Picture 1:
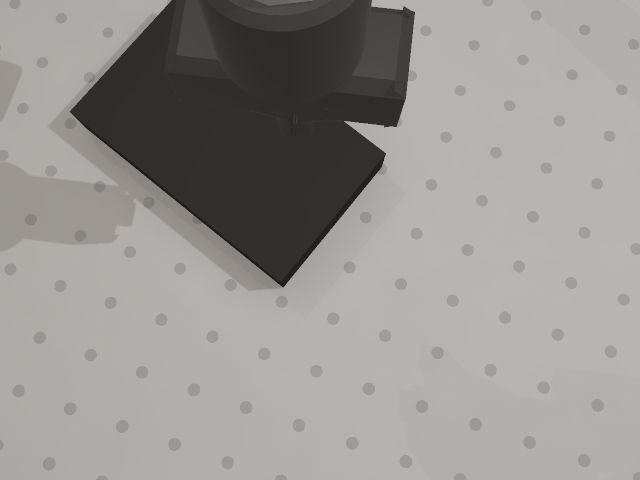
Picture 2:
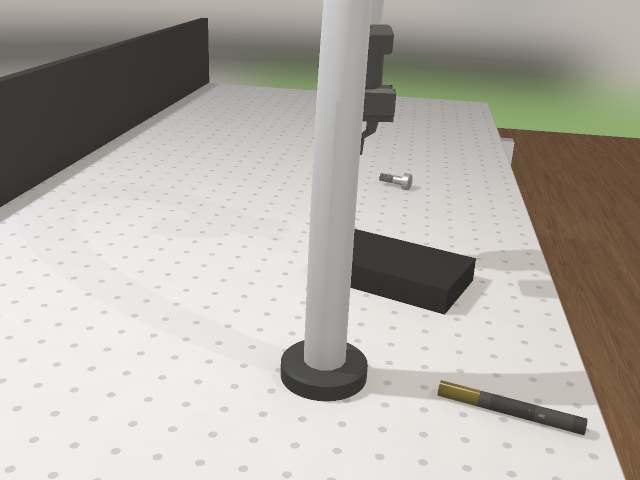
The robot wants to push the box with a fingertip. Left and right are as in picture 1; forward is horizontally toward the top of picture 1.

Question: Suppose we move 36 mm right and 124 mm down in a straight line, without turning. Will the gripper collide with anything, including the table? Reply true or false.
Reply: false
